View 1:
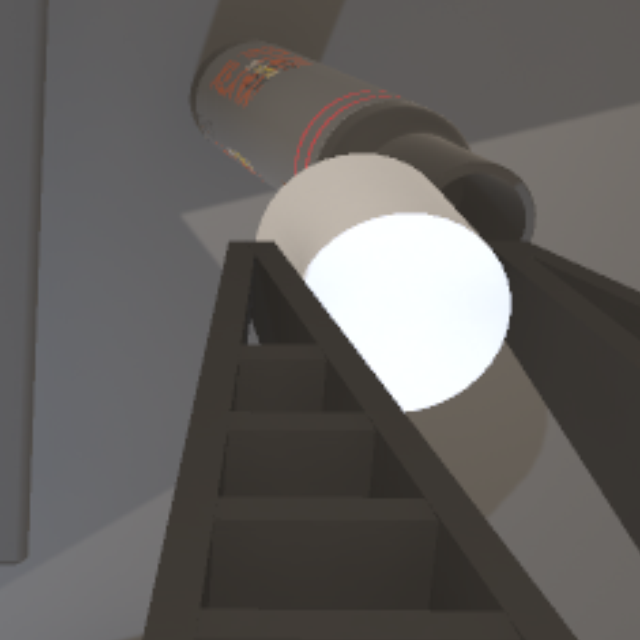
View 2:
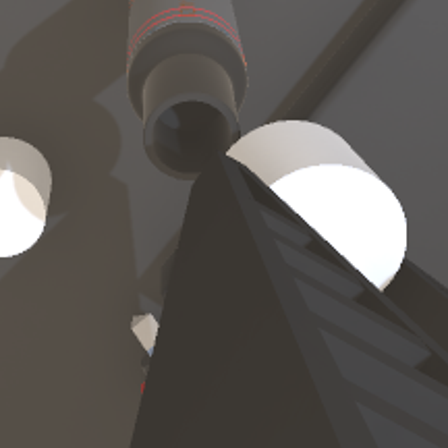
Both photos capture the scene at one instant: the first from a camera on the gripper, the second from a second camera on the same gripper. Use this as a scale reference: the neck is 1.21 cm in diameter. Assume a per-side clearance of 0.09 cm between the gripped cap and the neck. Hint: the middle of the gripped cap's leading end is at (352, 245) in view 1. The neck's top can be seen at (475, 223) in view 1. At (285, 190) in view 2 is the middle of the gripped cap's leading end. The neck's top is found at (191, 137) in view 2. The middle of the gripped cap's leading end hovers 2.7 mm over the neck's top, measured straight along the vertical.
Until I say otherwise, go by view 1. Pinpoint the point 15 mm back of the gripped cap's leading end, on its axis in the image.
(395, 307)
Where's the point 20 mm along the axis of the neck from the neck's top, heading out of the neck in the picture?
(572, 276)
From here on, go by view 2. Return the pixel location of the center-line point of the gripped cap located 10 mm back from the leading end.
(307, 220)
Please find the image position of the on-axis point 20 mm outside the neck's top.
(197, 203)
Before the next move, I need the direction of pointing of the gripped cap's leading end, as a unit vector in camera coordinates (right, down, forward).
[0.04, -0.32, 0.95]
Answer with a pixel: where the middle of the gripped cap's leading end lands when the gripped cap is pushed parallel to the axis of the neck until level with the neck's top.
(283, 182)
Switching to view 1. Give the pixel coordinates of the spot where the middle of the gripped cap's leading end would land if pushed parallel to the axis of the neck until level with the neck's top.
(343, 238)
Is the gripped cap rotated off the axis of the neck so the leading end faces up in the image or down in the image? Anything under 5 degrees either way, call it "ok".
Up
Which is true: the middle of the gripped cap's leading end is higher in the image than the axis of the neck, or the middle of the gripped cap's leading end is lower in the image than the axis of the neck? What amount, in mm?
Lower, 1.4 mm
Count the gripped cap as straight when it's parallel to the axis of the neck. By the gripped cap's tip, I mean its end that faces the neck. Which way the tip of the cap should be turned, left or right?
It should be turned to the left.
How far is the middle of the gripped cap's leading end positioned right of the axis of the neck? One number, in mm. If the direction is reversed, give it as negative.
-12.9
